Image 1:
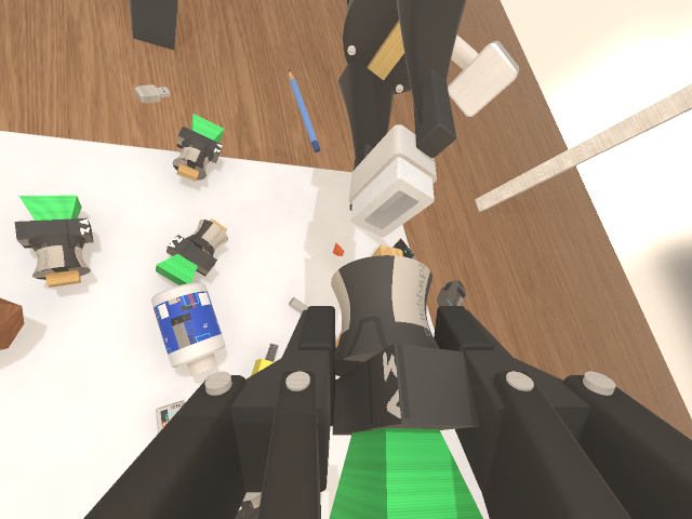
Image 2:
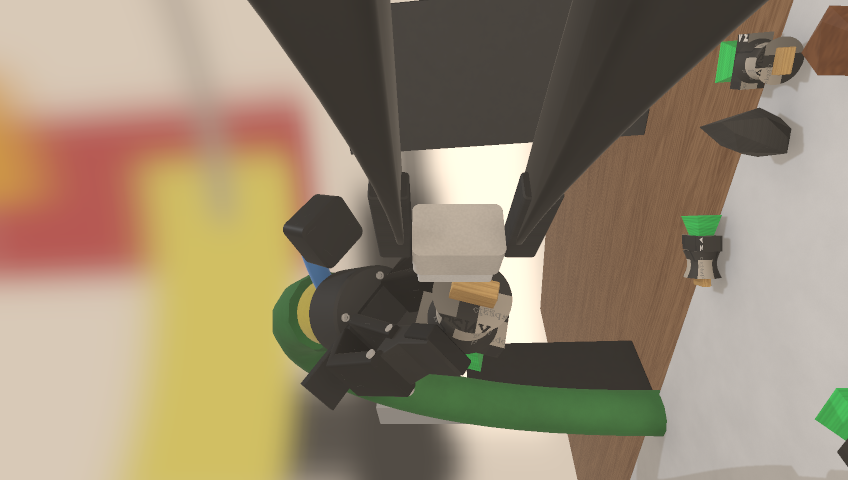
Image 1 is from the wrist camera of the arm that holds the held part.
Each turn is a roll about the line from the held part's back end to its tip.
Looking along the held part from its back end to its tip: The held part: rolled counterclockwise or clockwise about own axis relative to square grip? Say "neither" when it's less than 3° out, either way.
clockwise
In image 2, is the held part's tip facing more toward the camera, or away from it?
toward
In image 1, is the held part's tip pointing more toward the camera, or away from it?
away
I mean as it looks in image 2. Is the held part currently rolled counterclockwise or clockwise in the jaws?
counterclockwise
